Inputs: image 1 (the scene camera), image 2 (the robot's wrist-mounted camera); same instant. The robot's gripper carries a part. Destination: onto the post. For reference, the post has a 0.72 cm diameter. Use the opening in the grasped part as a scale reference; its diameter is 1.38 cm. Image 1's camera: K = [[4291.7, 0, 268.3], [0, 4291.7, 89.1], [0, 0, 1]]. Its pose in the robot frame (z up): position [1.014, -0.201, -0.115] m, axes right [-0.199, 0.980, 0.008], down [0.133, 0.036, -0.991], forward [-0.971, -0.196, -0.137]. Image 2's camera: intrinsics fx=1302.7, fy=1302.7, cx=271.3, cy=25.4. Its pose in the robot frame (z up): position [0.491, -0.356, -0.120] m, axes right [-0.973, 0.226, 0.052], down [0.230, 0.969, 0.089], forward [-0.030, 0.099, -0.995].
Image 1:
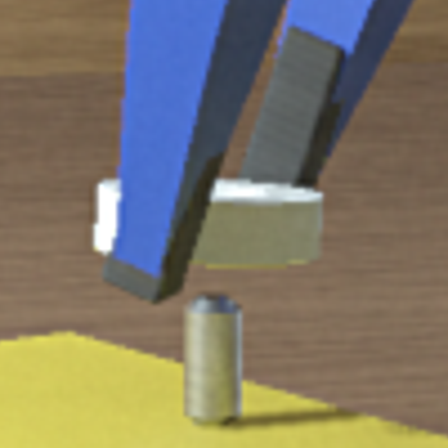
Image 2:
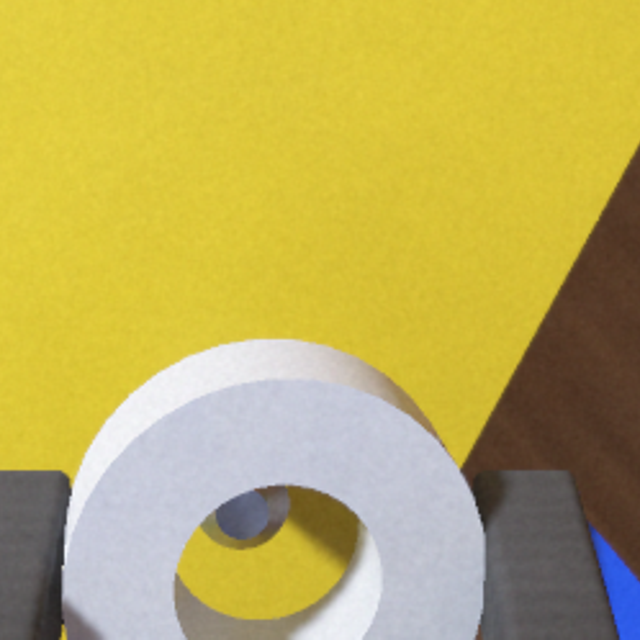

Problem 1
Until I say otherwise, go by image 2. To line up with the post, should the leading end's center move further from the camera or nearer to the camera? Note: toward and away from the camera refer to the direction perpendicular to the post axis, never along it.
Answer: further
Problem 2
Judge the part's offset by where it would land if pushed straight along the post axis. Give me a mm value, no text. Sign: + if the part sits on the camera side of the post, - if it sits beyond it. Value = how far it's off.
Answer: 1.3
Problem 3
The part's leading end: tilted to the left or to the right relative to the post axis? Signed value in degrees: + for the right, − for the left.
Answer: -4
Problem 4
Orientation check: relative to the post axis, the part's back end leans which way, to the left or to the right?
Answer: right
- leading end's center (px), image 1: [208, 252]
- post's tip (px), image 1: [213, 296]
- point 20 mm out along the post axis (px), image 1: [214, 137]
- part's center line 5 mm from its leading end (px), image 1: [210, 213]
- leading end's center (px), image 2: [264, 528]
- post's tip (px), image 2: [242, 514]
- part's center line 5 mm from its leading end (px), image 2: [273, 563]
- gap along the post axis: 5.2 mm
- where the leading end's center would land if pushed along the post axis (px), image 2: [261, 495]
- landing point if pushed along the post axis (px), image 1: [207, 293]
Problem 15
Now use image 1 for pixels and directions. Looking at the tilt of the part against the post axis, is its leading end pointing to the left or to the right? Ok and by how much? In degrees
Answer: left, 2 degrees
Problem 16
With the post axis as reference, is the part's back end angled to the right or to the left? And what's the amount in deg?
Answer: right, 2 degrees
